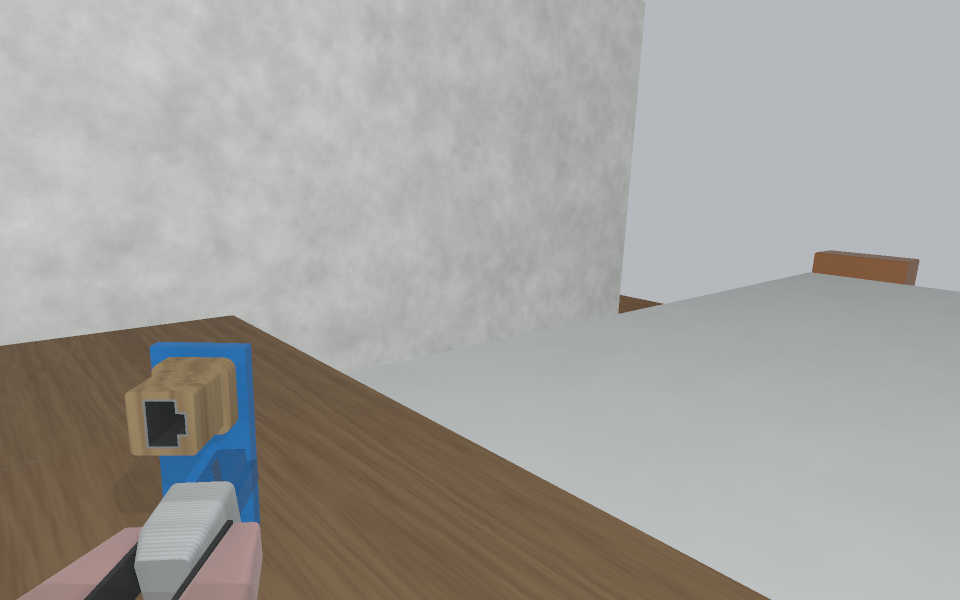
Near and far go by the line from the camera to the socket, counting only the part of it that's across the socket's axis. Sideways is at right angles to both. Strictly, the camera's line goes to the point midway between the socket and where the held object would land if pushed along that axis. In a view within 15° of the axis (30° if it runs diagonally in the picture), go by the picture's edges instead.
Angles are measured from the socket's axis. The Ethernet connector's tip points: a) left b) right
a

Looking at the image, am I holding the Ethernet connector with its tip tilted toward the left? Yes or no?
Yes

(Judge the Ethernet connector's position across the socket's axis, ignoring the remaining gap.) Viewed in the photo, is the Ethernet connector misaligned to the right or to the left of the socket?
Right

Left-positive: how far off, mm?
-20.3 mm

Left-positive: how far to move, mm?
20.3 mm

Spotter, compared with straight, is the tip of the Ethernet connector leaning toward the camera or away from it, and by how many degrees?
Toward the camera, 5.8°

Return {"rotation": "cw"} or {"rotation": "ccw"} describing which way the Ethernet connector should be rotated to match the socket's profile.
{"rotation": "cw"}

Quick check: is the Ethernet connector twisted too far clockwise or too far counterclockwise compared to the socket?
counterclockwise
